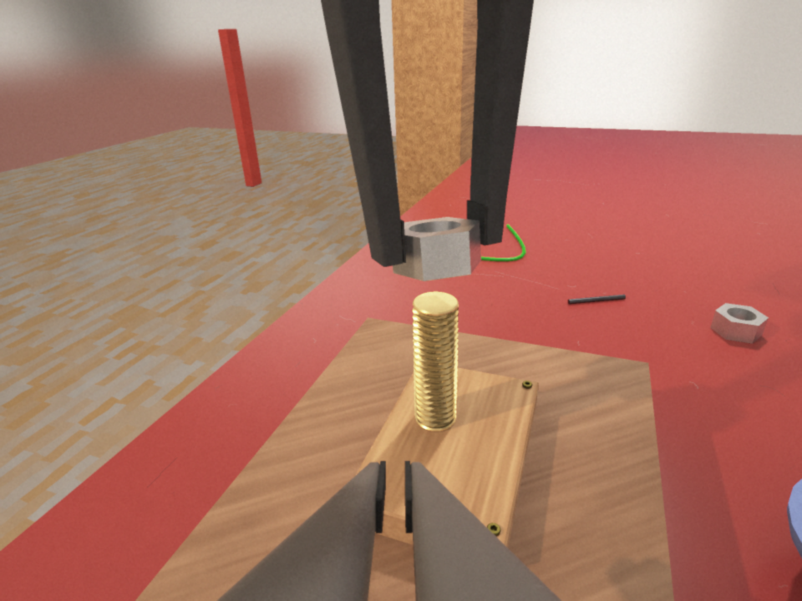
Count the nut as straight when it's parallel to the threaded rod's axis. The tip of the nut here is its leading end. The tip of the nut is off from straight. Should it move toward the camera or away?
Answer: away
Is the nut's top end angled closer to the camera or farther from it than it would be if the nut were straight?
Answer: It's angled farther from the camera.
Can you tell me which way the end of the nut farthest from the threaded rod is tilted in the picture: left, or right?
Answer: Left
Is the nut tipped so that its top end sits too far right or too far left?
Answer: left
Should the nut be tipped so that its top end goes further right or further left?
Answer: right
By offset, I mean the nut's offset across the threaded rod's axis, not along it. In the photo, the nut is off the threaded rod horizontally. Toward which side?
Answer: The right side
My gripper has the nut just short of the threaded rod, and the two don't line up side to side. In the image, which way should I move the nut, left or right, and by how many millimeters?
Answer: Left, 0.9 mm
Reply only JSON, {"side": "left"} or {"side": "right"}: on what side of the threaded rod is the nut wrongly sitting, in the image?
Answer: {"side": "right"}
